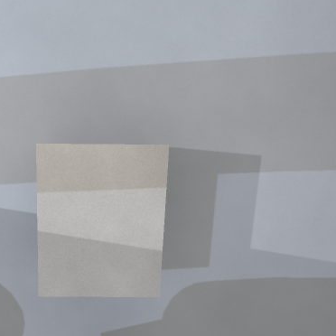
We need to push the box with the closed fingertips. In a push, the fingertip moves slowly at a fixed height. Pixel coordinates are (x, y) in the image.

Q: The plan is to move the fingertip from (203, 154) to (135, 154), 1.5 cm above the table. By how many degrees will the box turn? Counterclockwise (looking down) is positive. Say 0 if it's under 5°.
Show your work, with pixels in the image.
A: In the image, it goes mostly left.
The center of mass is at (98, 216).
The push's line passes above the center of mass.
Pushing left, above the center of mass, turns it counterclockwise.
Answer: 20
